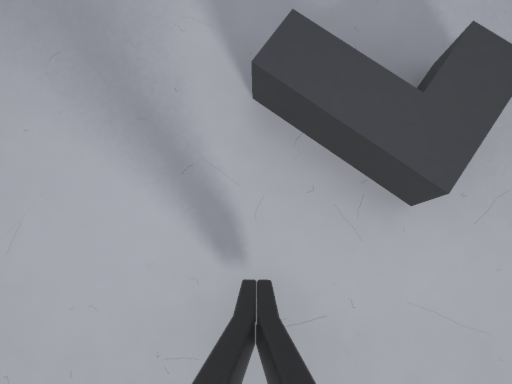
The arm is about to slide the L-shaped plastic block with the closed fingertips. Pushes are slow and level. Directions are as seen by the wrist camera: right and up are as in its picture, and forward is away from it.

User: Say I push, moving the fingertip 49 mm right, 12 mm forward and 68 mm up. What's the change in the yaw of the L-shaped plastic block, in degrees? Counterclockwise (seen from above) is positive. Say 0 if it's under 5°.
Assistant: 0
